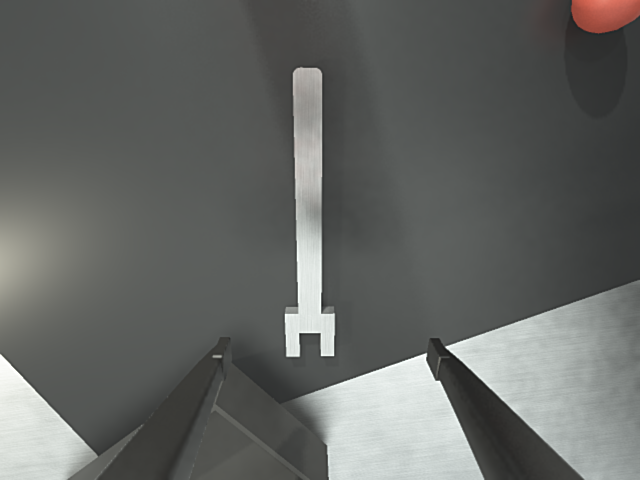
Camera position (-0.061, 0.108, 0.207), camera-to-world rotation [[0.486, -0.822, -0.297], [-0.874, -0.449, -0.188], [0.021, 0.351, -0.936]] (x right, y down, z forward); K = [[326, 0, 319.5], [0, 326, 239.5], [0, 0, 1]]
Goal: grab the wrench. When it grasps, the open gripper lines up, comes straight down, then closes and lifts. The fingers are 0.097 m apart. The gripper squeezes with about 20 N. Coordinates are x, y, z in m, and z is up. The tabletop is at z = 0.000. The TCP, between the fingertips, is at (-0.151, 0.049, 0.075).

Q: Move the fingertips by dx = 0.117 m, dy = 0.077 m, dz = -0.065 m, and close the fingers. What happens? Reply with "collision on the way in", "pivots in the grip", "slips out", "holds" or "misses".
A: misses

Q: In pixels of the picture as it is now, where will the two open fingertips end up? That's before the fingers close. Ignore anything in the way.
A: (214, 48) and (397, 53)

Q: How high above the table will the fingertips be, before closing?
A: 0.010 m

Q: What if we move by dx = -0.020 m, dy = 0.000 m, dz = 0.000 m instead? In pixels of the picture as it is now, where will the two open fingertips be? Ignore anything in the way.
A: (215, 377) and (404, 377)

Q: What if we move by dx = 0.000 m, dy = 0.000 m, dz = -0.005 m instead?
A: (233, 342) and (424, 342)

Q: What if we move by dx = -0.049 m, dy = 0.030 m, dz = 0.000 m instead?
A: (139, 393) and (326, 393)

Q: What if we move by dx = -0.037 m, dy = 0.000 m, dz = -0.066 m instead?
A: (231, 325) and (367, 325)

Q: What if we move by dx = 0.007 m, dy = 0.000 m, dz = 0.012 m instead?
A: (231, 355) and (445, 355)

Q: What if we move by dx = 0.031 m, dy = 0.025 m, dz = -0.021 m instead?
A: (219, 258) and (409, 260)

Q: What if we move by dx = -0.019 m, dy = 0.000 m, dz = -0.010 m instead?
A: (221, 361) and (400, 362)

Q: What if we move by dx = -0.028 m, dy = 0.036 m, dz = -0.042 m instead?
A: (175, 314) and (332, 314)
